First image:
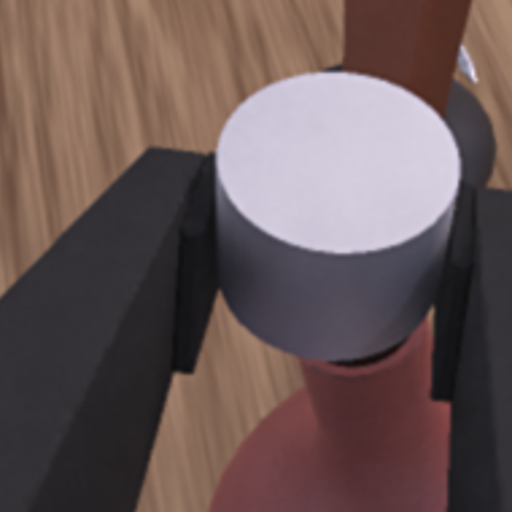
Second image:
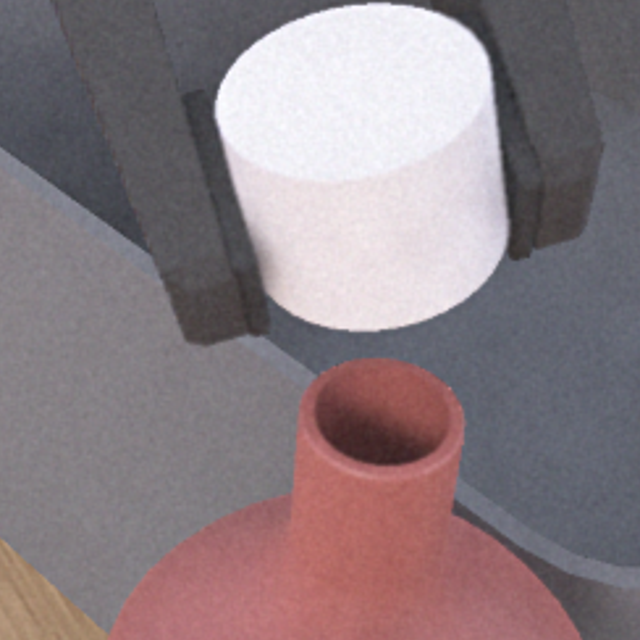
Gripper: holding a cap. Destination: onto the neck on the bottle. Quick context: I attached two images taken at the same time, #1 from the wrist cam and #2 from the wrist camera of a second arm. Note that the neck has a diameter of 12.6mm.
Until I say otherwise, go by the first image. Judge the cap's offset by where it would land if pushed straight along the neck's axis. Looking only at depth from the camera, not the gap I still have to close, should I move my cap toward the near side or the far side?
Toward the far side.

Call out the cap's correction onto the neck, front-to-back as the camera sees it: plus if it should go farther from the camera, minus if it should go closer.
+4.6 mm

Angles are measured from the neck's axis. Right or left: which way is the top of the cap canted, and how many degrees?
Right, 12 degrees

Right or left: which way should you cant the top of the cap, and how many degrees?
Left, 12 degrees

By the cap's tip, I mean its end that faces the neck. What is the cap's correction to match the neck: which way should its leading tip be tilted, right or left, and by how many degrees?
Right, 12 degrees

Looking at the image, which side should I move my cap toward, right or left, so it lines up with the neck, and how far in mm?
Right, 1.4 mm

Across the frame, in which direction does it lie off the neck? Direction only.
left

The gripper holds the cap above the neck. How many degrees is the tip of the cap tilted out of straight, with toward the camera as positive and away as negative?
-5°

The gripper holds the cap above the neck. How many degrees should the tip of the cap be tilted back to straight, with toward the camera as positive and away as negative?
+5°

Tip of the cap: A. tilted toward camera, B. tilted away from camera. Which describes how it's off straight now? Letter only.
B
